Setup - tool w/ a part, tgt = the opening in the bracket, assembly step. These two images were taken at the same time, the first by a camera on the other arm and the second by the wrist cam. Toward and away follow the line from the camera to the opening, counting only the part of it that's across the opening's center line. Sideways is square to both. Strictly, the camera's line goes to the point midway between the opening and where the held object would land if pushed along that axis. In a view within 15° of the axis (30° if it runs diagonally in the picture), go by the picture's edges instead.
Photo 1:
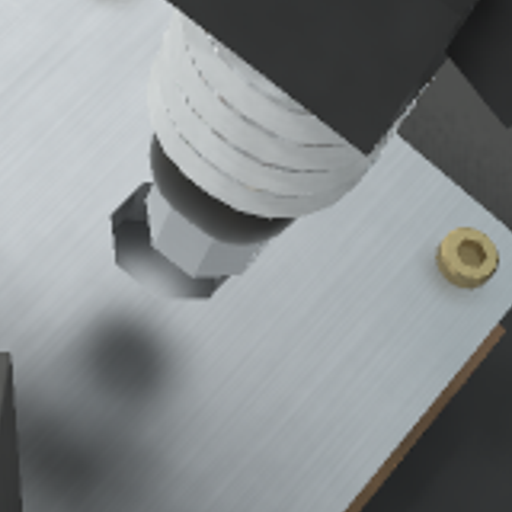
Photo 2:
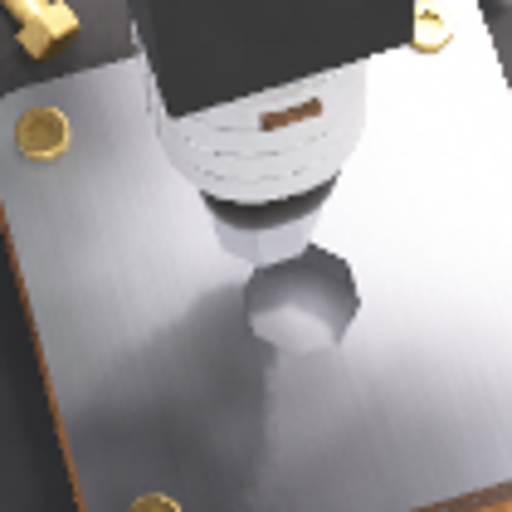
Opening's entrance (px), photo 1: (175, 240)
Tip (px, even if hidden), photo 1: (207, 222)
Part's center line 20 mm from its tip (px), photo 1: (267, 108)
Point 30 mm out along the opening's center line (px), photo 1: (282, 55)
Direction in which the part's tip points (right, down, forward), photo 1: [-0.22, 0.34, 0.91]
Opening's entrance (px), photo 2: (301, 297)
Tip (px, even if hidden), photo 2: (264, 217)
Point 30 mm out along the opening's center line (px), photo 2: (307, 186)
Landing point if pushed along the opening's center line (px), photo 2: (265, 262)
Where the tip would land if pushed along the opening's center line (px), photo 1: (165, 292)
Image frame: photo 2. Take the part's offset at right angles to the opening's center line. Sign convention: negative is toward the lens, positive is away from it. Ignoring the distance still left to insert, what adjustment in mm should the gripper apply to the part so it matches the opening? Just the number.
-3.4
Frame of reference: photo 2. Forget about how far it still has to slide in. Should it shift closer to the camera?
Yes
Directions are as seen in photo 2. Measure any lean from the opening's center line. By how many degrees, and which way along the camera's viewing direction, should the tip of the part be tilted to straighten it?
5° away from the camera
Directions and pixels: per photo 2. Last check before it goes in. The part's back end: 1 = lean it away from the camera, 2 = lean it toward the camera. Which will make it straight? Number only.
2
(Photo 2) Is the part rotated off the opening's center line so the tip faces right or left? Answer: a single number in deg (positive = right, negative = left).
1
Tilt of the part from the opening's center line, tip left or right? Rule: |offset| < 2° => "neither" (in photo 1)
neither
